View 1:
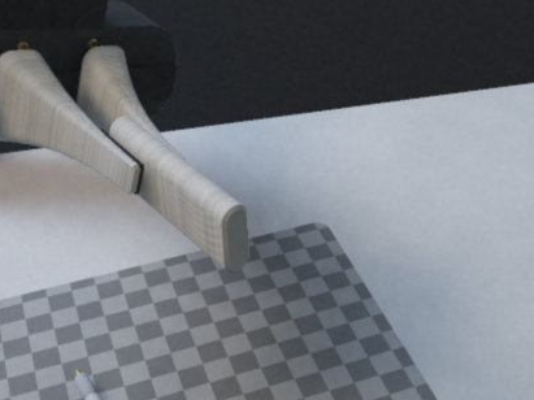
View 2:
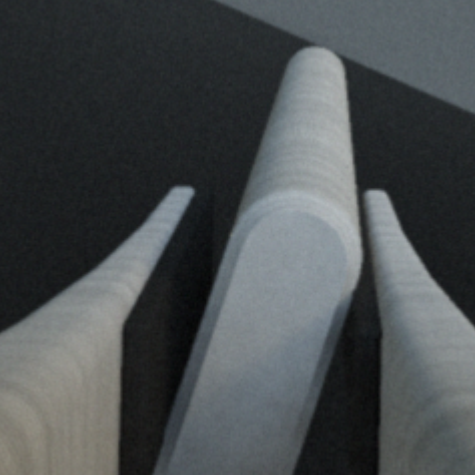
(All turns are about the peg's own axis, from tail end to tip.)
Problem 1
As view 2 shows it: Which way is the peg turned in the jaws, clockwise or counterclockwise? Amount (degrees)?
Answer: 17.2° clockwise
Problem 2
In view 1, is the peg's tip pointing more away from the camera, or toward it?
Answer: toward
